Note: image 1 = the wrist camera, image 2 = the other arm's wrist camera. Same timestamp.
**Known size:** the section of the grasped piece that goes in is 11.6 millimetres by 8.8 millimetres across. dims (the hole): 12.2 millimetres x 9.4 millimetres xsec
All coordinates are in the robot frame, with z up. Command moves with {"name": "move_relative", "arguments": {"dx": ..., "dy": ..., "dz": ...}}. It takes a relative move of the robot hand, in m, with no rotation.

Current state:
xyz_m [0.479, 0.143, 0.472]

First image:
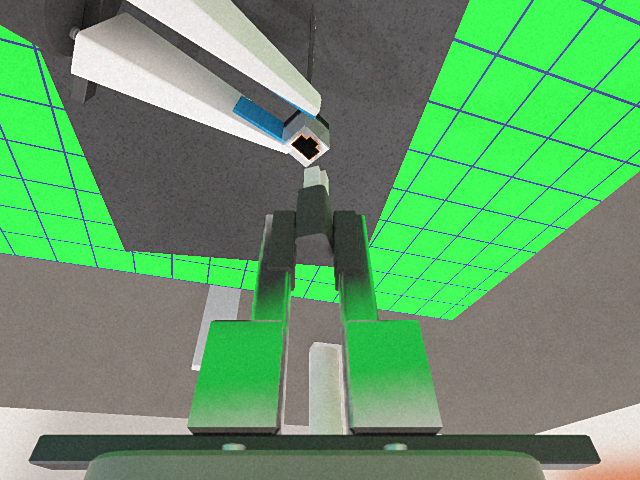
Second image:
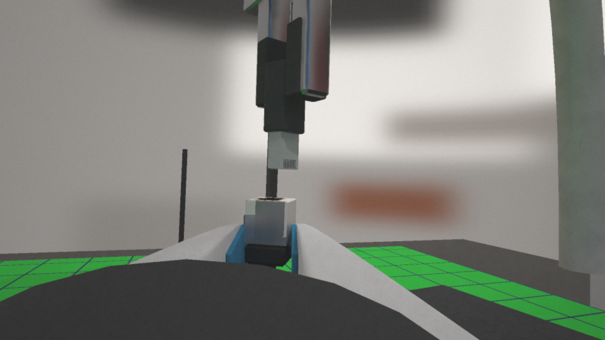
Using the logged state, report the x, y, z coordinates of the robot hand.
[0.479, 0.143, 0.472]
